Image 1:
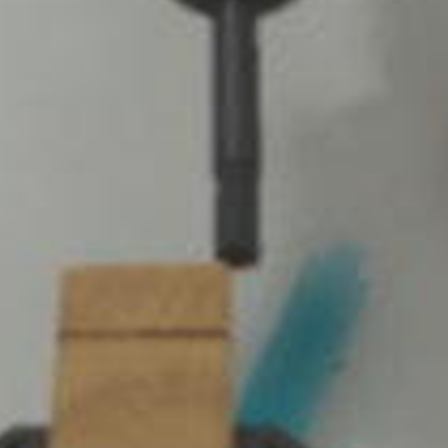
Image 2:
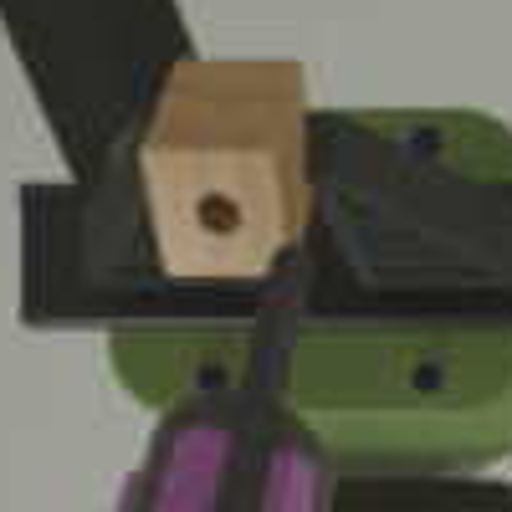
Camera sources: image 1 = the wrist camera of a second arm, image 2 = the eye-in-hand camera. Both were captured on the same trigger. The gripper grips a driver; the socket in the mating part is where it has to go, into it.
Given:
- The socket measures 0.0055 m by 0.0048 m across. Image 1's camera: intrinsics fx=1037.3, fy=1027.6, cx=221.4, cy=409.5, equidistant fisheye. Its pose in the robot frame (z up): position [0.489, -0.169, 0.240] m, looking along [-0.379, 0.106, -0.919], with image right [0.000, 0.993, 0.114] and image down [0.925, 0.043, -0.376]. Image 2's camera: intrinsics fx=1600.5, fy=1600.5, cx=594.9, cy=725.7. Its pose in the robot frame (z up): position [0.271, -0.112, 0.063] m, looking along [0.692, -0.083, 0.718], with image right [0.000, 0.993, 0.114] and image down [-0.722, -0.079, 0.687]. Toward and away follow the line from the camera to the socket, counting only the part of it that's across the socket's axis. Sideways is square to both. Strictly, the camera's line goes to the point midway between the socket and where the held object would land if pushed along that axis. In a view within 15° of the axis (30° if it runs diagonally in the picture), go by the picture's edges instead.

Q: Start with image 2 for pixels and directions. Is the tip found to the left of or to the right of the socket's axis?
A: right
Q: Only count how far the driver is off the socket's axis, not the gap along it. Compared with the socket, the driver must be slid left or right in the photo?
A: Left
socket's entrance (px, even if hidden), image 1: (150, 303)
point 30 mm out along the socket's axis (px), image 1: (160, 69)
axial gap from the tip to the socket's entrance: 2.2 mm
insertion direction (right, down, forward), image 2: [0.00, -0.72, 0.69]
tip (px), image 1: (237, 260)
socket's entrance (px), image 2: (218, 214)
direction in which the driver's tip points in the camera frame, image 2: [0.00, -0.72, 0.69]
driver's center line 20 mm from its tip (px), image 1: (236, 97)
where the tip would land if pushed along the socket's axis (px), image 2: (296, 249)
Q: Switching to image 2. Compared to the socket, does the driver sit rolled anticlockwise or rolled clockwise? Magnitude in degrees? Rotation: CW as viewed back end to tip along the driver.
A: Can't tell exactly from this view: somewhere between 14.0 degrees clockwise and 18.0 degrees anticlockwise. A closer look or another angle would help.
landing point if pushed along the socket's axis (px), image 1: (237, 280)
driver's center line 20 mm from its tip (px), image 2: (269, 356)
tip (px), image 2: (293, 259)
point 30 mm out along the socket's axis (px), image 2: (171, 362)
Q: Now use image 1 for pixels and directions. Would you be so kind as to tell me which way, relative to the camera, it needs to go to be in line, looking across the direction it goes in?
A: Away from the camera
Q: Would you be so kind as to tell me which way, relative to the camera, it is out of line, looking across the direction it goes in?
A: Toward the camera
